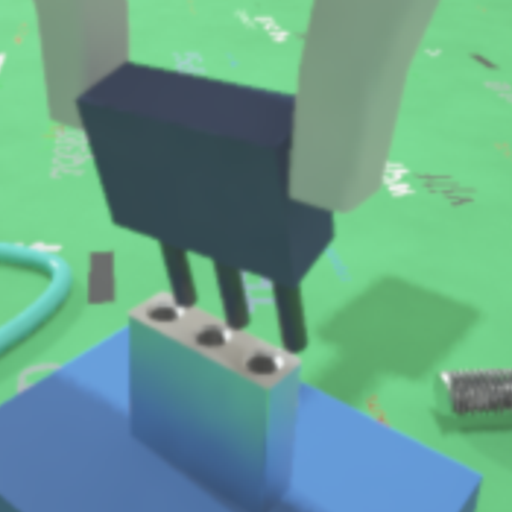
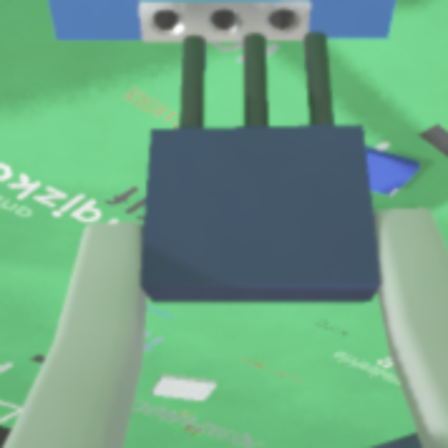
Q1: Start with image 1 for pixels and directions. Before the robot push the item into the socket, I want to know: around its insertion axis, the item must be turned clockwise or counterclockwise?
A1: Clockwise

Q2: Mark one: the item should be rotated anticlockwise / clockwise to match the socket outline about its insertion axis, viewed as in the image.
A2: clockwise

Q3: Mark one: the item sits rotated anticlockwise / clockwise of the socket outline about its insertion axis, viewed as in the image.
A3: anticlockwise

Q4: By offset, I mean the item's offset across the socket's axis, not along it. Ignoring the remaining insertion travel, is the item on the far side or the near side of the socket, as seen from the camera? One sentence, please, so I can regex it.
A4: It is on the near side.

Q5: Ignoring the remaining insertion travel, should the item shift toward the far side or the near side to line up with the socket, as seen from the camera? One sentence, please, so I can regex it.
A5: It should shift toward the far side.

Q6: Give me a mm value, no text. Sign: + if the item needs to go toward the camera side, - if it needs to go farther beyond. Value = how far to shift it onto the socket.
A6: -3

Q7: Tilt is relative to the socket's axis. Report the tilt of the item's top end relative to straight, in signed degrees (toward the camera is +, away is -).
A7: +12°

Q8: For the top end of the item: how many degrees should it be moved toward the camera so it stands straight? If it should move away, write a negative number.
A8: -12°

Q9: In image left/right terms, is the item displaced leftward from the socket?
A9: No

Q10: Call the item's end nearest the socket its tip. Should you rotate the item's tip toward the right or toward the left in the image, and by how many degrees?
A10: Toward the left, 10°

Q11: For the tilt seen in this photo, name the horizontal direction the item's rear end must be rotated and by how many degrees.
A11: Right, 10°

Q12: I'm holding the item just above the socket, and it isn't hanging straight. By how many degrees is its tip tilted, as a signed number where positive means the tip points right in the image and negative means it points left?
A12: 10°
